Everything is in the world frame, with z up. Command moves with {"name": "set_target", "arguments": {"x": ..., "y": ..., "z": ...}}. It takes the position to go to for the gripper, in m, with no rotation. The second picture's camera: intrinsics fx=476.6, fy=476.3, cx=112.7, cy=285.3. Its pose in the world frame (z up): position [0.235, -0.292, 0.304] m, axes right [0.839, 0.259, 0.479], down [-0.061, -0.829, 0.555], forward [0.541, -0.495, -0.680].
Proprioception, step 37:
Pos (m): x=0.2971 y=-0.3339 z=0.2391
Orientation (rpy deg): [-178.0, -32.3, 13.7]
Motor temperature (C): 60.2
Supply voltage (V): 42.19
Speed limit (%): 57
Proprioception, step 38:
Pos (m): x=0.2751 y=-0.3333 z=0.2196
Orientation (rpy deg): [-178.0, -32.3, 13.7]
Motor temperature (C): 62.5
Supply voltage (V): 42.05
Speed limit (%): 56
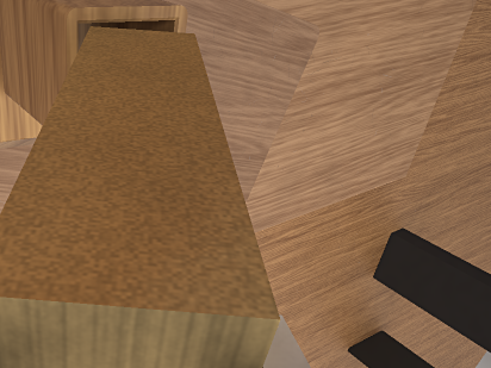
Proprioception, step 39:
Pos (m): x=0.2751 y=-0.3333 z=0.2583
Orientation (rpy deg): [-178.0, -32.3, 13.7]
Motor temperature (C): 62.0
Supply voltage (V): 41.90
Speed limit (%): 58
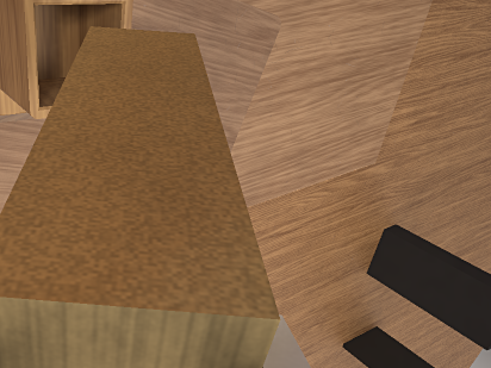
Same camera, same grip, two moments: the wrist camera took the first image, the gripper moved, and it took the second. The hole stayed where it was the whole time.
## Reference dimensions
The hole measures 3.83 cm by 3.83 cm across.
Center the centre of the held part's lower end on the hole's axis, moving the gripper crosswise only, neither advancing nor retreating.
{"name": "set_target", "arguments": {"x": 0.2776, "y": -0.3346, "z": 0.2583}}
